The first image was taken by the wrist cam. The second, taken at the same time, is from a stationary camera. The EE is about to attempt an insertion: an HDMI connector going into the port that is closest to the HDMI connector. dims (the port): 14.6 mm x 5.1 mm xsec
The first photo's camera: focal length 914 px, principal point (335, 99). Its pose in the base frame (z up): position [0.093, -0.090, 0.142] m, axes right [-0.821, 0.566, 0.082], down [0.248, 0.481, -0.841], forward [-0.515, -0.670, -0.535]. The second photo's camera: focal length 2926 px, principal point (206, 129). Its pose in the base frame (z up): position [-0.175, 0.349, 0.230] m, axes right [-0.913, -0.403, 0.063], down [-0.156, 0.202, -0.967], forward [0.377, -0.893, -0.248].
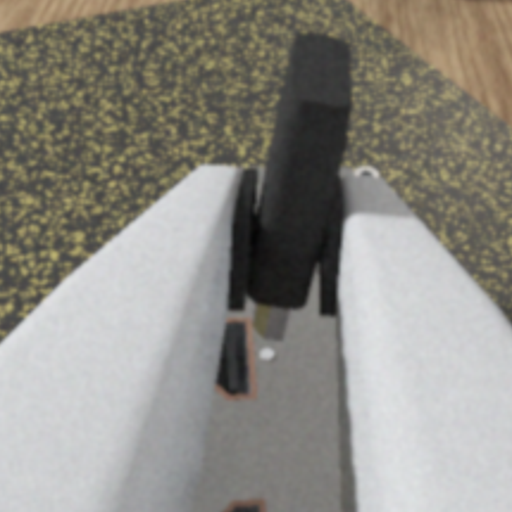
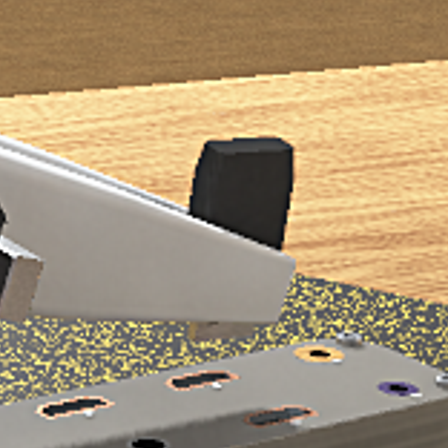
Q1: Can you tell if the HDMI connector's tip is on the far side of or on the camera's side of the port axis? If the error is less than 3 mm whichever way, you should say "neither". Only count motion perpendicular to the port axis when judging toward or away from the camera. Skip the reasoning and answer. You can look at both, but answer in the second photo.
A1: camera's side
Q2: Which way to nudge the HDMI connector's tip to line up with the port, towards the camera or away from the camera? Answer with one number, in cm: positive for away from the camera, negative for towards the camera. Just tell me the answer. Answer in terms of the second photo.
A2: 0.43
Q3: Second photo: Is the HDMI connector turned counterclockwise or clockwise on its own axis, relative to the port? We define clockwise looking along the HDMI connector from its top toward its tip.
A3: clockwise
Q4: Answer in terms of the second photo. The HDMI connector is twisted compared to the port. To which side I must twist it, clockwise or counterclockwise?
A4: Counterclockwise
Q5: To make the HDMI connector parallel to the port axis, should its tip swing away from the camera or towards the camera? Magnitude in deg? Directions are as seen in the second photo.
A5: towards, 5°
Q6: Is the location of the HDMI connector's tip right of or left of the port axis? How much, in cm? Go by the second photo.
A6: right, 0.31 cm
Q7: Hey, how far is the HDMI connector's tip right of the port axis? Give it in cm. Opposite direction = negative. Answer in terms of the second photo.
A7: 0.31
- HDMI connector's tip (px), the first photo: (269, 306)
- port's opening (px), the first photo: (232, 357)
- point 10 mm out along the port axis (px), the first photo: (233, 310)
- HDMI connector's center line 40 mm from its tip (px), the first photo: (320, 75)
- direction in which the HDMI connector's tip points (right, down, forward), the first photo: [-0.20, 0.84, 0.50]
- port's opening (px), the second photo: (199, 379)
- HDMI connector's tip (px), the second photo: (217, 335)
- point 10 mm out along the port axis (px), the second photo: (202, 333)
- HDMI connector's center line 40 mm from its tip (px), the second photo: (248, 150)
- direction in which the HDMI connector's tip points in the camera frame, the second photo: [-0.15, 0.93, 0.32]
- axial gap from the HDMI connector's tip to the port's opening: 1.12 cm
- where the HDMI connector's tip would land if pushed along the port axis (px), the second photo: (214, 387)
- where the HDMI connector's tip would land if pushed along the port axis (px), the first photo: (266, 358)
